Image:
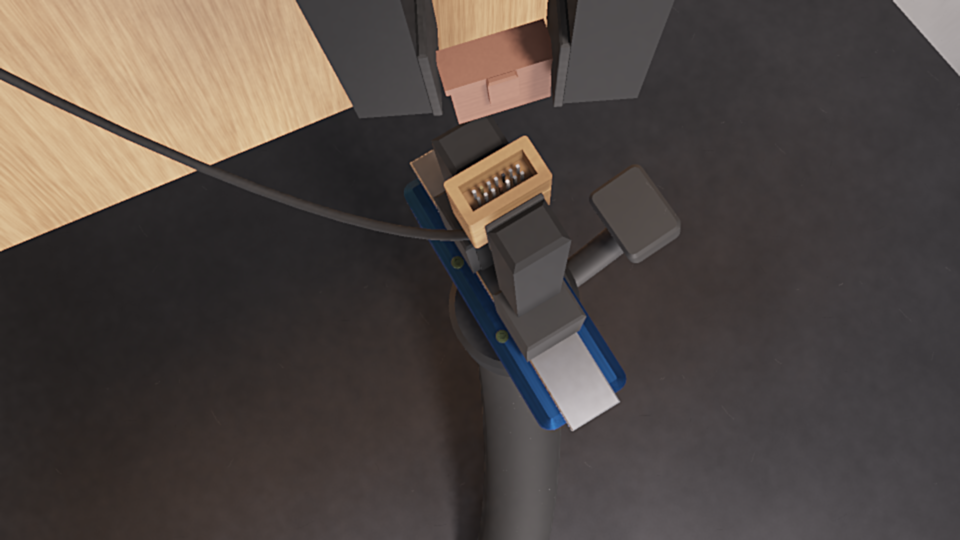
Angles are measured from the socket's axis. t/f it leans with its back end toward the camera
true
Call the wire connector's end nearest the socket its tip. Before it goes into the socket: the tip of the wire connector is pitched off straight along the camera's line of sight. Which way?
Away from the lens
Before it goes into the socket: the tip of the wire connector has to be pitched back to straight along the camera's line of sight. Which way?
Toward the lens
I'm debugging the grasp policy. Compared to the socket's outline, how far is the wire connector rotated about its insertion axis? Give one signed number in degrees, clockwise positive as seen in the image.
14°
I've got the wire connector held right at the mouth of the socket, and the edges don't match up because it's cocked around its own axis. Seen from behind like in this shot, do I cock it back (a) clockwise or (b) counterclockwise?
b
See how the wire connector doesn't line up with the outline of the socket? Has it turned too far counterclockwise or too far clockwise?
clockwise
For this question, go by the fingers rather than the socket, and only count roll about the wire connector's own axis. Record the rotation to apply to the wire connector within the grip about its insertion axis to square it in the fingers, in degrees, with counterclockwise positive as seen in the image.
-13°
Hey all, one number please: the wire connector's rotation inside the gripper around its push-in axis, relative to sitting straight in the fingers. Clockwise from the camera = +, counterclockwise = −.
-13°
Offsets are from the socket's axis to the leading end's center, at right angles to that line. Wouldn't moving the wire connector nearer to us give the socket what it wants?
Yes
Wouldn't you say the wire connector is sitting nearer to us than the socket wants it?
No
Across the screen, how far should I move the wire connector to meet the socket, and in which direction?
2.3 mm to the left
